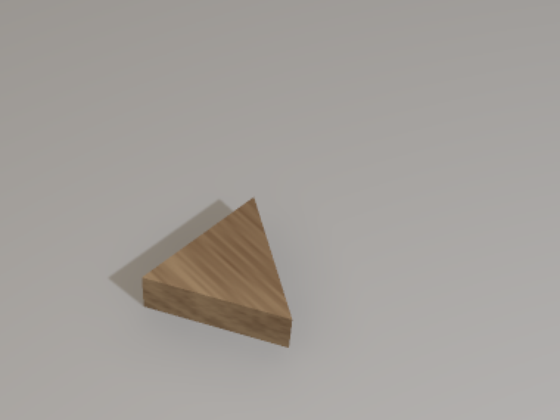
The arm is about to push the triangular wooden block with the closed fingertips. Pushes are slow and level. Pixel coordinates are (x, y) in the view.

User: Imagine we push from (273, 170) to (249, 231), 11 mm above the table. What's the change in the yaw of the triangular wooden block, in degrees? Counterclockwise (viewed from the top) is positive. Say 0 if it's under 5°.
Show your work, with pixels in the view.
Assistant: In the view, it goes mostly down.
The center of mass is at (228, 278).
The push's line passes through the center of mass.
Pushing down, through the center of mass, slides it with almost no turn.
Answer: 0
